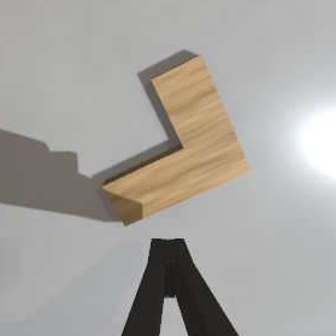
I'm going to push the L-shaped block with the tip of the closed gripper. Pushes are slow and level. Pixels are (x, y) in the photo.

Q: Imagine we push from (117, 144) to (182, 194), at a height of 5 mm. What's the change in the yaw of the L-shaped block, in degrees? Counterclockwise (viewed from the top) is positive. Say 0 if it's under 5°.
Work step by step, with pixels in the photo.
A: In the photo, it goes mostly right.
The center of mass is at (180, 151).
The push's line passes below the center of mass.
Pushing right, below the center of mass, turns it counterclockwise.
Answer: 48
